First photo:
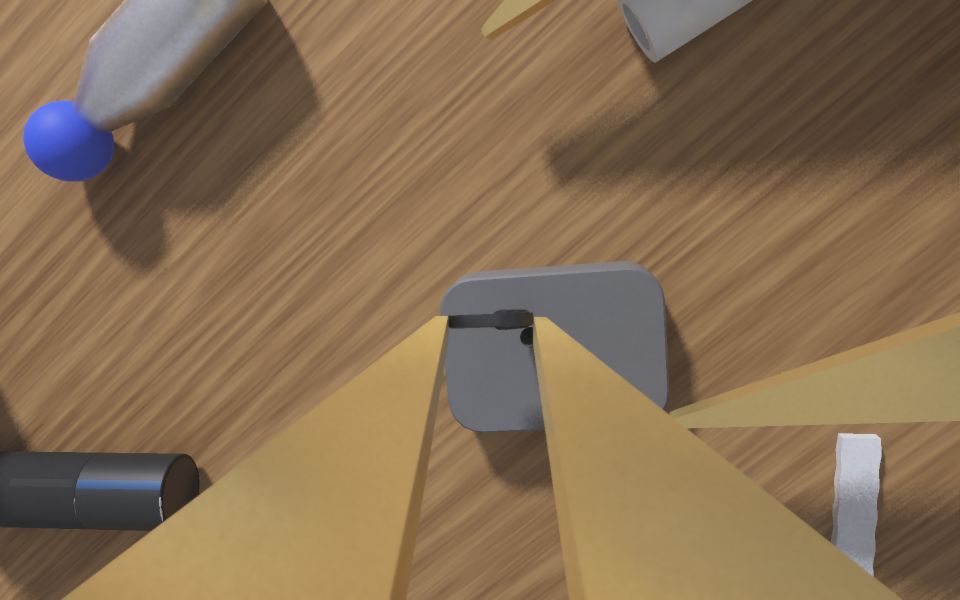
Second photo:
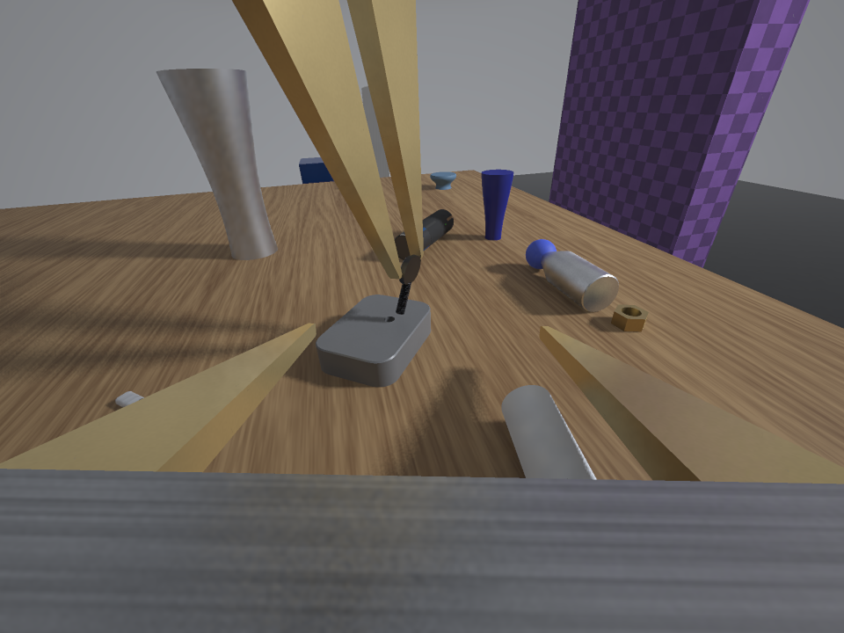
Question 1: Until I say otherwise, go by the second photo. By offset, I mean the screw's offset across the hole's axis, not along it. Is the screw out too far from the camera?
No
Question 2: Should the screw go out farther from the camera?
Yes
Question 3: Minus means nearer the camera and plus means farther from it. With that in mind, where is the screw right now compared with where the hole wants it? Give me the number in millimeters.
-1.5 mm
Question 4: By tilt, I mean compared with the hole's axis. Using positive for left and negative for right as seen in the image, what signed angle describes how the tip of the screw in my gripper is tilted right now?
16°
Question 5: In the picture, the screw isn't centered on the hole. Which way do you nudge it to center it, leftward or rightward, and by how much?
Leftward, 4.7 mm
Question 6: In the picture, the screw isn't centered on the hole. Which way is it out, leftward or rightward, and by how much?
Rightward, 4.7 mm
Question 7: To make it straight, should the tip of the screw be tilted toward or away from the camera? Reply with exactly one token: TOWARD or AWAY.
AWAY
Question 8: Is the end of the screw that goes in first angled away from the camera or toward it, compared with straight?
toward
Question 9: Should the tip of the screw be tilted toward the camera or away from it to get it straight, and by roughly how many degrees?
Away from the camera, 8°
